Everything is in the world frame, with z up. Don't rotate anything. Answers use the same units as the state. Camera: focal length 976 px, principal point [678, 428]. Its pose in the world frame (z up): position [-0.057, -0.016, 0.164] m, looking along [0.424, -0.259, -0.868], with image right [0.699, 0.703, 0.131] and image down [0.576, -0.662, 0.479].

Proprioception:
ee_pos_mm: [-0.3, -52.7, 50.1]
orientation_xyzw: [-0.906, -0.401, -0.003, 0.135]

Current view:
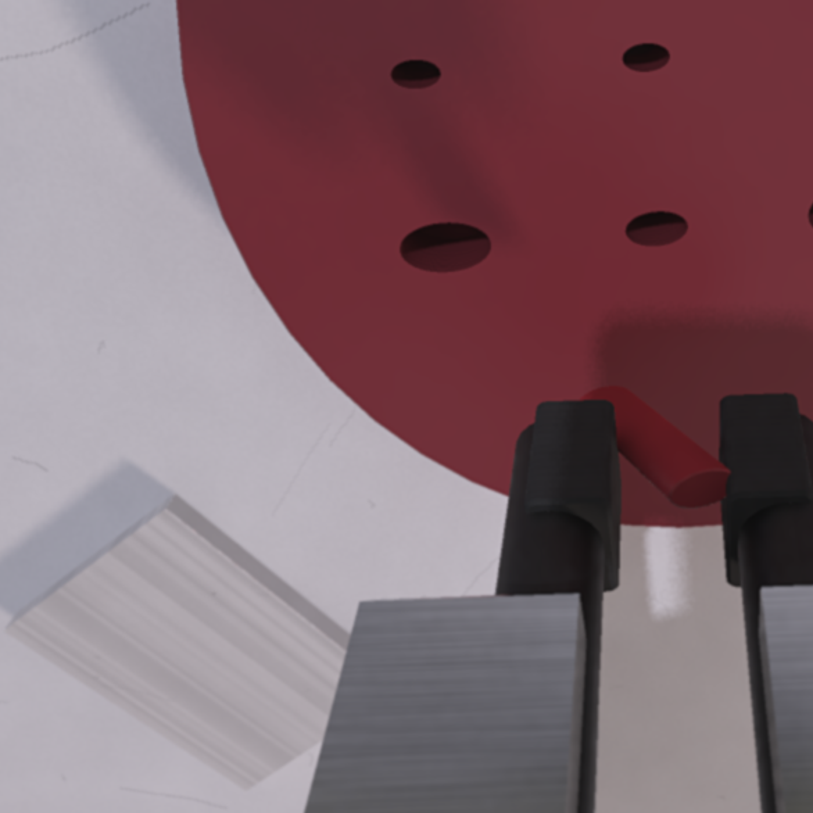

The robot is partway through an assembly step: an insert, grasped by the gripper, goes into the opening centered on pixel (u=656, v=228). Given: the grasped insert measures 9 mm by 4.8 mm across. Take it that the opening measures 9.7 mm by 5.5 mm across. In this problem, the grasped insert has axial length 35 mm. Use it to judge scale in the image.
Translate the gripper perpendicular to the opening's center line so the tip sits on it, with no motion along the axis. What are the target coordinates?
[-8.7, -30.6, 50.1]
